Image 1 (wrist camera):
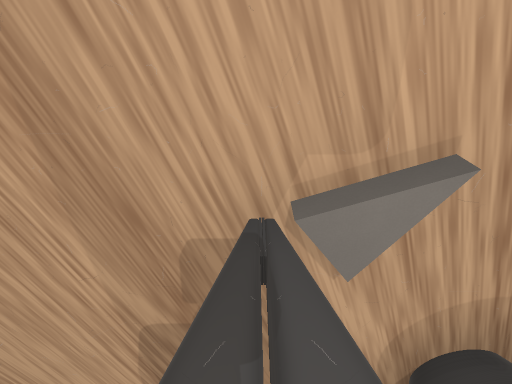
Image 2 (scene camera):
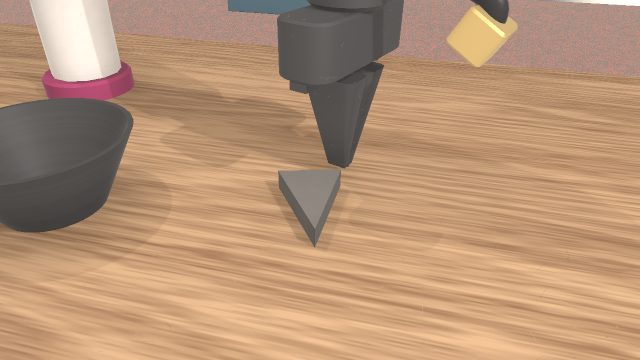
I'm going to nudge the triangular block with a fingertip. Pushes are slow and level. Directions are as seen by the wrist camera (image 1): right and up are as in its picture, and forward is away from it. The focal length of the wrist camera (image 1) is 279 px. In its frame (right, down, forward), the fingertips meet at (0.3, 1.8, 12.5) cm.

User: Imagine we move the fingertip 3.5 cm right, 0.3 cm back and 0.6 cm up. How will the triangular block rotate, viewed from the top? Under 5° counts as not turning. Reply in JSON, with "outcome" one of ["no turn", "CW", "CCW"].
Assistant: {"outcome": "CW"}
